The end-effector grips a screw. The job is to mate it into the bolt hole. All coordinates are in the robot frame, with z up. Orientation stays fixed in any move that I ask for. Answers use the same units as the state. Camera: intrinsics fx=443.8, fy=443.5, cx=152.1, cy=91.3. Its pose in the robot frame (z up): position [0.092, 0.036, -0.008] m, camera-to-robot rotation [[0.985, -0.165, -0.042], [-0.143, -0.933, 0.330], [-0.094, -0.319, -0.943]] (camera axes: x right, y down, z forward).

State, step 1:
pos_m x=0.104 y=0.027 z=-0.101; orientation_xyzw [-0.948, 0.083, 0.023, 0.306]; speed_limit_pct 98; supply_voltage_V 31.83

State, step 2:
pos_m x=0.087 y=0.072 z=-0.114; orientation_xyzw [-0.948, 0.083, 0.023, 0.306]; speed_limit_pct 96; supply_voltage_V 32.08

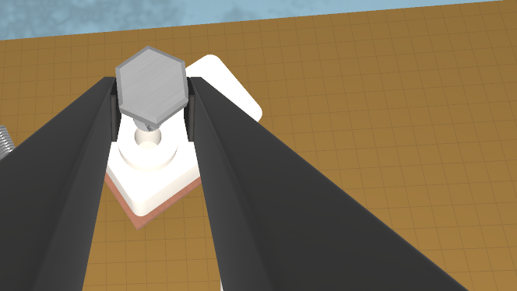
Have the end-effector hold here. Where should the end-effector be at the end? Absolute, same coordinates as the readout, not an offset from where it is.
x=0.087 y=0.072 z=-0.114

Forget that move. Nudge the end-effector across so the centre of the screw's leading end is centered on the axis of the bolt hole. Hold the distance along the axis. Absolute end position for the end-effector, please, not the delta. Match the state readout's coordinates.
x=0.087 y=0.076 z=-0.114

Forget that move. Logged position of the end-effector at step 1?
x=0.104 y=0.027 z=-0.101

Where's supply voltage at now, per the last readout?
32.08 V
